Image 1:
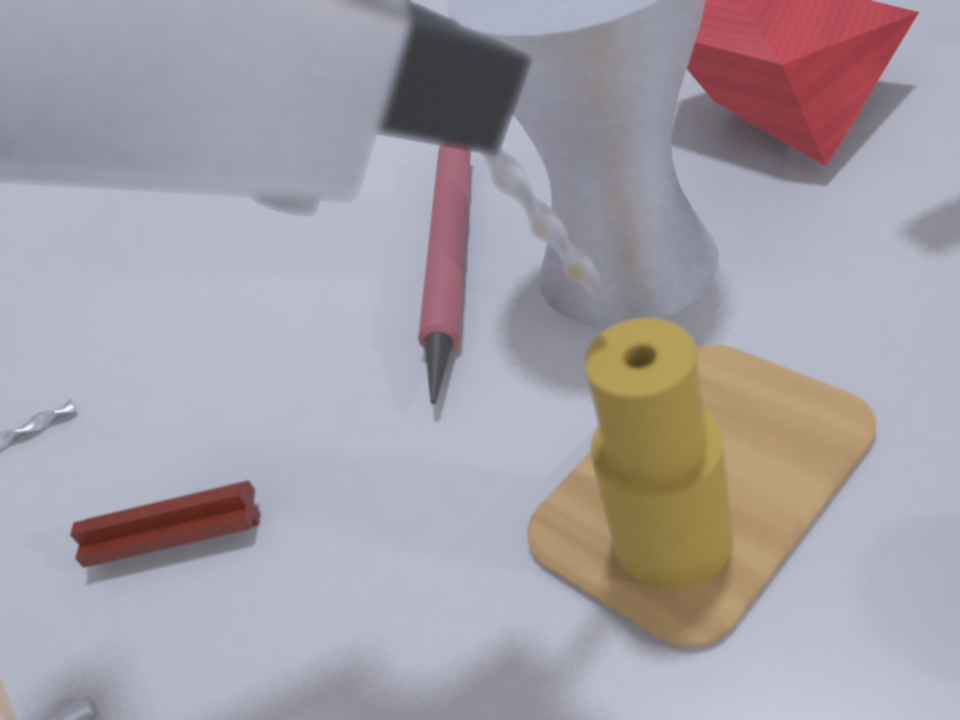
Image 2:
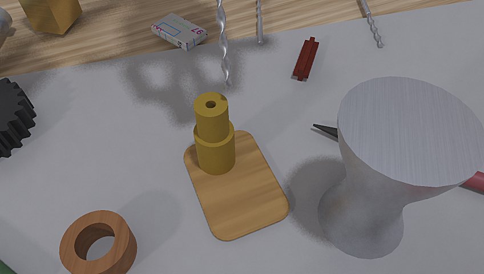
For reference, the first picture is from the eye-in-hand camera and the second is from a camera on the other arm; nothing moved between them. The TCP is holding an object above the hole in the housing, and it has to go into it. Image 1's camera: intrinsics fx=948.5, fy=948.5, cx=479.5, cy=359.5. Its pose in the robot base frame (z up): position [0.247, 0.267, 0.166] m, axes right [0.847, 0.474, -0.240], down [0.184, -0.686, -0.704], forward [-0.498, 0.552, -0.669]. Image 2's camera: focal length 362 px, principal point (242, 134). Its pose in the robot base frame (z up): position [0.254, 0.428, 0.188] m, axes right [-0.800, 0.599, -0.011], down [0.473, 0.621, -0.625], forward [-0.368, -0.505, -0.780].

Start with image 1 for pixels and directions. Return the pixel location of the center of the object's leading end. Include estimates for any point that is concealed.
(592, 286)
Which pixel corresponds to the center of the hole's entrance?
(639, 355)
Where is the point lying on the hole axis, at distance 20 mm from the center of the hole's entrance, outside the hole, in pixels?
(615, 225)
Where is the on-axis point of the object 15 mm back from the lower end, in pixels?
(537, 214)
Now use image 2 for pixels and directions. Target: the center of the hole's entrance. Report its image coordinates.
(210, 104)
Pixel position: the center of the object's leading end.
(228, 88)
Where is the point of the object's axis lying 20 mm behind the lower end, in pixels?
(222, 36)
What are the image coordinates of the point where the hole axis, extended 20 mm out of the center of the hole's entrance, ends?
(206, 64)
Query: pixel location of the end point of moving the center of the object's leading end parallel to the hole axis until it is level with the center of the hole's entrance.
(228, 101)
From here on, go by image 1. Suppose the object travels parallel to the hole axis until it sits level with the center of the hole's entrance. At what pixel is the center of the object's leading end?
(601, 329)
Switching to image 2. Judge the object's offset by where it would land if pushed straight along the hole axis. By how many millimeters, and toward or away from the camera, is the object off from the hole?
0.6 mm away from the camera.
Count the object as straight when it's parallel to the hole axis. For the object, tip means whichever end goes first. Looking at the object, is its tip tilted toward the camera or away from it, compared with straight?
toward
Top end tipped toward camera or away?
away
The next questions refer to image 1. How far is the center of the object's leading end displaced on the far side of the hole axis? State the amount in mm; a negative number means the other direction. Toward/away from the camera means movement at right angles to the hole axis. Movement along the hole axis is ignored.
6.1
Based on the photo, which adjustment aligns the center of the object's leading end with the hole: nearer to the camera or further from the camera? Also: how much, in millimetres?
nearer, 6.1 mm
